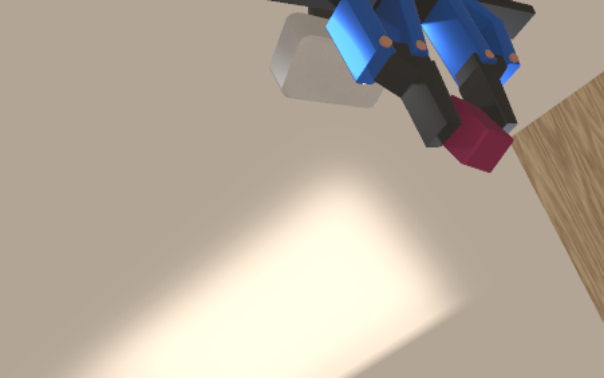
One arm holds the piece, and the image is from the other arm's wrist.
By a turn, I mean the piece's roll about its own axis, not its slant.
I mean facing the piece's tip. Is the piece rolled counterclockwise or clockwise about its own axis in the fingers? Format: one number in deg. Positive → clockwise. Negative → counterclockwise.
20
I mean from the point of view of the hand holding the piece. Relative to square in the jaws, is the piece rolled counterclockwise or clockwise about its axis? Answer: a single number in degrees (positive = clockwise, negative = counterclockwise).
-20
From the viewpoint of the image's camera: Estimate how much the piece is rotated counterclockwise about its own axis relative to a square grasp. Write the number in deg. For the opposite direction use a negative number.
-20
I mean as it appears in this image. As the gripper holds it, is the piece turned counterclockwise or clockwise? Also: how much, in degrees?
20 deg clockwise
